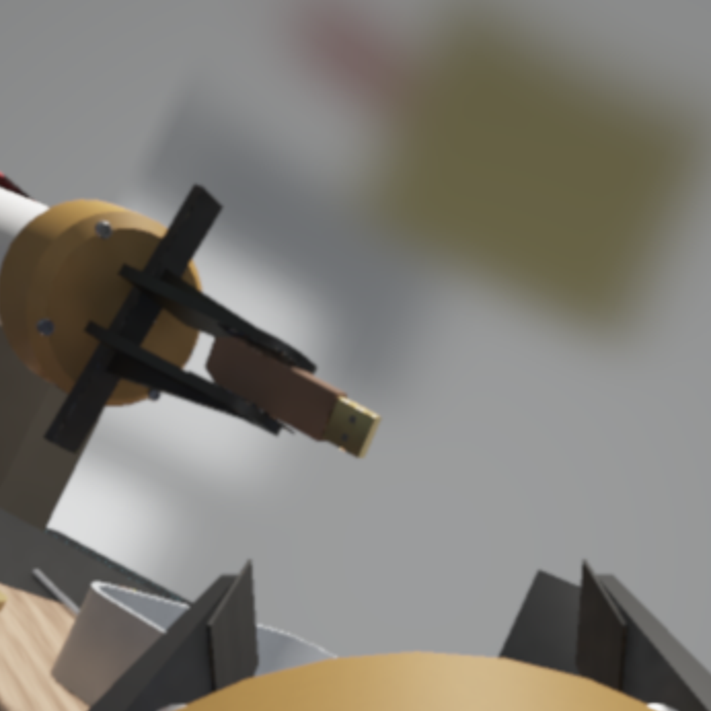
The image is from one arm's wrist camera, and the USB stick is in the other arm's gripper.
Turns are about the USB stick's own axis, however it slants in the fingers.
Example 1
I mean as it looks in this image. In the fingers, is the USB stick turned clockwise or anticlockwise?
Anticlockwise
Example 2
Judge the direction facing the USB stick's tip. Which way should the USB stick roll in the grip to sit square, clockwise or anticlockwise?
Clockwise
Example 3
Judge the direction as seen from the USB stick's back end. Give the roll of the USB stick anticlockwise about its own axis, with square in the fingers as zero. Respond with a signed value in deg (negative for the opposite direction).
-18.5
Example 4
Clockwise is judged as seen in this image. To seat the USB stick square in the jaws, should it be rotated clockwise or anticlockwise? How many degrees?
Clockwise, 18.5°
